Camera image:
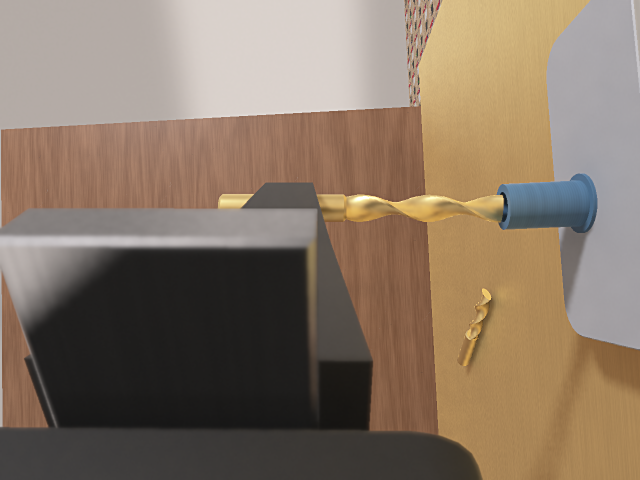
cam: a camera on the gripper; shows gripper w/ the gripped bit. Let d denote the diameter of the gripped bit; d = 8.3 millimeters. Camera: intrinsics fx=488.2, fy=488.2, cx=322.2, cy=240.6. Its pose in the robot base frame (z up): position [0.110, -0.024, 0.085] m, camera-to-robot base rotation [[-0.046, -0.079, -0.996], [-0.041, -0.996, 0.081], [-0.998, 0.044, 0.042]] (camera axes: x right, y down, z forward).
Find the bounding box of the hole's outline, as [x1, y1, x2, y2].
[498, 192, 507, 222]
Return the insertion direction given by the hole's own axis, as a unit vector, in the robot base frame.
[0.00, 0.00, -1.00]
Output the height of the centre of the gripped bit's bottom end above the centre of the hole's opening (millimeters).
0.4 mm
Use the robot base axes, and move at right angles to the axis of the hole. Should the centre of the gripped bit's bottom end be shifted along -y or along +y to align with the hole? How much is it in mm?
+y, 0.4 mm
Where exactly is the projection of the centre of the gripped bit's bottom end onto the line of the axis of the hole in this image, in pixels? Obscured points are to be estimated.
(501,207)
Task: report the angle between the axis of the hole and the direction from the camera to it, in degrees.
72°
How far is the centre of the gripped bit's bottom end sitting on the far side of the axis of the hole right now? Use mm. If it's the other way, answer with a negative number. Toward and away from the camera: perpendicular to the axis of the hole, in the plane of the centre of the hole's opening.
0.4
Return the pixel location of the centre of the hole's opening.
(502,207)
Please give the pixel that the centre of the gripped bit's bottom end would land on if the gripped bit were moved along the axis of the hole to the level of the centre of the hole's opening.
(502,208)
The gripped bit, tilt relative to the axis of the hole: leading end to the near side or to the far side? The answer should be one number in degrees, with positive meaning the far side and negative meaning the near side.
1
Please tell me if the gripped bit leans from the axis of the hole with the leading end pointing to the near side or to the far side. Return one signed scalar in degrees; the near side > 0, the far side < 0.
-1
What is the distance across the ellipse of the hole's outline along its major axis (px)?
30 px
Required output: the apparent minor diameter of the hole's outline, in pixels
10 px
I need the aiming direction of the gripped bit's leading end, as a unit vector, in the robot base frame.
[-0.03, -0.05, -1.00]
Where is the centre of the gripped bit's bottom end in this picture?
(501,208)
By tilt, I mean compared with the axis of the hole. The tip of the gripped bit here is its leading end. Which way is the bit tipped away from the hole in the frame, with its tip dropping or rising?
dropping
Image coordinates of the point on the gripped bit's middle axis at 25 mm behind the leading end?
(418,208)
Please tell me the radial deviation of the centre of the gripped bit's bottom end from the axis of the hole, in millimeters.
0.6 mm
